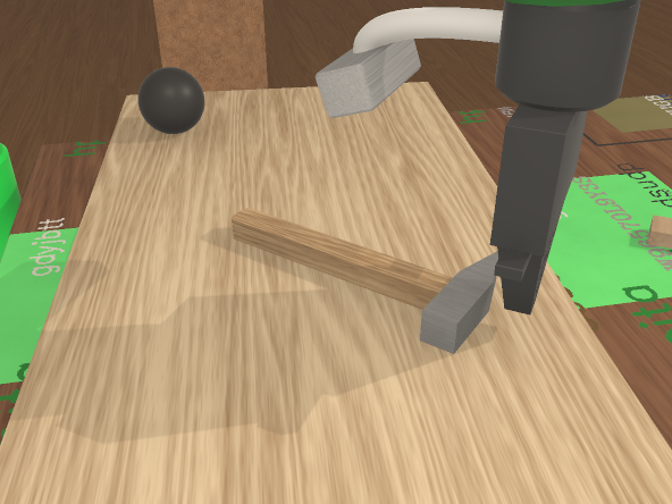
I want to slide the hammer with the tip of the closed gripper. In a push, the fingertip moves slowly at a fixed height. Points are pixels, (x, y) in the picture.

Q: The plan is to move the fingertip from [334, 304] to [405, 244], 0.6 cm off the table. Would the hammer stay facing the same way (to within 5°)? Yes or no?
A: No
